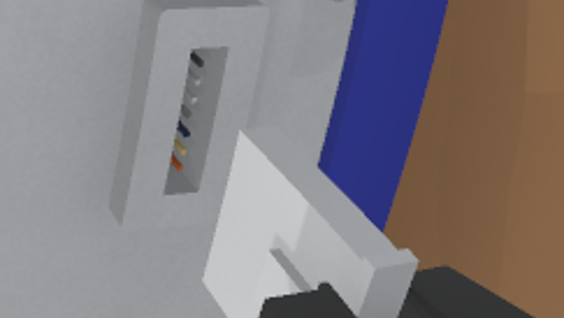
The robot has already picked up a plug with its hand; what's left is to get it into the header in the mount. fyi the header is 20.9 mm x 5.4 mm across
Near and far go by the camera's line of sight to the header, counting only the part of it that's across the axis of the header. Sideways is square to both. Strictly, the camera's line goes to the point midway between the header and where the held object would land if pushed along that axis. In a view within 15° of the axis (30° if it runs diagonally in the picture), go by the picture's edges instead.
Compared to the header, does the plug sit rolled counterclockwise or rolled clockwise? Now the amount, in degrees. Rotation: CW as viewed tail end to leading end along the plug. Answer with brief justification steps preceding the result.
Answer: Across its leading end, its midline runs from [218, 276] to [257, 126]
Matched to the header, that would run from [218, 276] to [257, 126]
So it's rolled about 0°
Answer: 0 degrees
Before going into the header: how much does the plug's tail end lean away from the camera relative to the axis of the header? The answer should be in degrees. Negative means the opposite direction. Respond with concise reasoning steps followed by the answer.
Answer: If it were straight, the plug would be seen about 46° from end-on
It's seen about 46° from end-on
Its tail end leans 46 - 46 = 0°
Answer: 0
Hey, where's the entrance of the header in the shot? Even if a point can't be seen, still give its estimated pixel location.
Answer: [196, 123]
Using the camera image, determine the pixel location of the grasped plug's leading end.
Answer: [238, 205]
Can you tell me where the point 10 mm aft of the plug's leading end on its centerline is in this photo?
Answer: [278, 254]
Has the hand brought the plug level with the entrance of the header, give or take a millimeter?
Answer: no
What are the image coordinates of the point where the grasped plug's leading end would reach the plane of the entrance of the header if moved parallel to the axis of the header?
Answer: [184, 141]
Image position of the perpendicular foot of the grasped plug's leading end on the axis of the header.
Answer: [251, 186]
